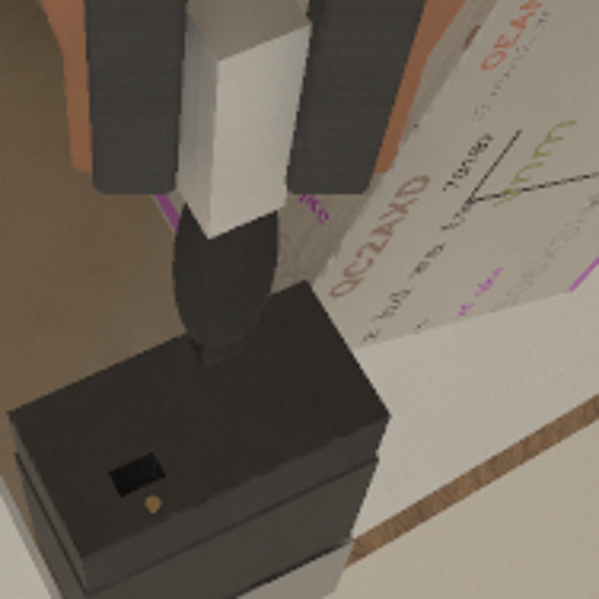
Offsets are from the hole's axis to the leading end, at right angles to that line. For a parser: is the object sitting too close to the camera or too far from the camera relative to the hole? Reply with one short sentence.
It is too far from the camera.

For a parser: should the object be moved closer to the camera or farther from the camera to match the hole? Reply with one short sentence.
It should be moved closer to the camera.

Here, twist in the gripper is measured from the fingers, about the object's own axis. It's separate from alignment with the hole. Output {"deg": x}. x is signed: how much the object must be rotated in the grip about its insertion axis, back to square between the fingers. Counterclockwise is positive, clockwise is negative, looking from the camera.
{"deg": -26}

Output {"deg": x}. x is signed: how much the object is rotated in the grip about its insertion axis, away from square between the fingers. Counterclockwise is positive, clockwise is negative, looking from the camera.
{"deg": 26}

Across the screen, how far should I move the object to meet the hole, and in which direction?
10.1 mm to the left

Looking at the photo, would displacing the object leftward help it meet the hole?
Yes

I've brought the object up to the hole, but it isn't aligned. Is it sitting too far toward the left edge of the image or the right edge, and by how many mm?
The right edge, 10.1 mm
